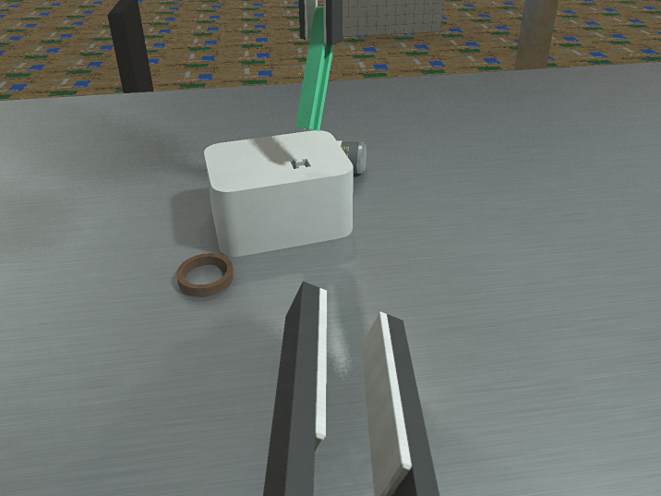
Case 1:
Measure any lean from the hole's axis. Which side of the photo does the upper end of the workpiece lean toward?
The right.

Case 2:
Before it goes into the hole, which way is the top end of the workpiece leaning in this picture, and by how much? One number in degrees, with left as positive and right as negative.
-12°

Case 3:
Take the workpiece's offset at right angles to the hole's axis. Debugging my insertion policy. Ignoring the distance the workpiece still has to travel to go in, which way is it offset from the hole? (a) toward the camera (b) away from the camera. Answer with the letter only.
a

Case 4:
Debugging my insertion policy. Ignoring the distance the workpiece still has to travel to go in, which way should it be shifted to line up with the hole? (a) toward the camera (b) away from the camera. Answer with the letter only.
b

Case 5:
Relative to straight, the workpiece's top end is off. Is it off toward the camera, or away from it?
away

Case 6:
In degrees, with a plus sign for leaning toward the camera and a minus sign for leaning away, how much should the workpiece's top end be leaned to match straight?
+26°

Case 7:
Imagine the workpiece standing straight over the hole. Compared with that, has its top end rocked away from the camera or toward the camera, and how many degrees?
Away from the camera, 26 degrees.

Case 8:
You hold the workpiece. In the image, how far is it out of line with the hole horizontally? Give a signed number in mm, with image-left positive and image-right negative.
-4.9 mm
